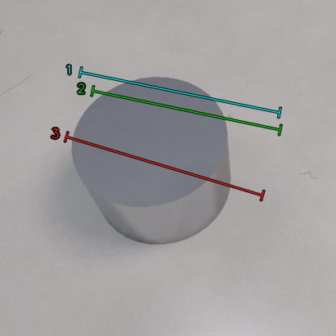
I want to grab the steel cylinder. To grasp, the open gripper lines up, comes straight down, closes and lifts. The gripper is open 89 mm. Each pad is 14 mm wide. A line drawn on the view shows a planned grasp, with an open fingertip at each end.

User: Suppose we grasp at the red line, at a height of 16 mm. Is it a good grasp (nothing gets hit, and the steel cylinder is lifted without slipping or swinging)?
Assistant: Yes.
